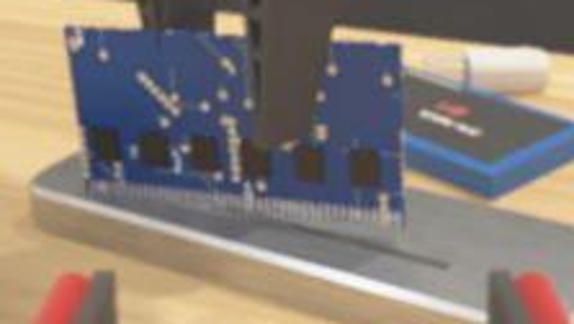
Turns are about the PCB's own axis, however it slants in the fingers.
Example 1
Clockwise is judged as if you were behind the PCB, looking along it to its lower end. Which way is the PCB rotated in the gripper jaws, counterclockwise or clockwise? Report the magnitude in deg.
26 deg counterclockwise
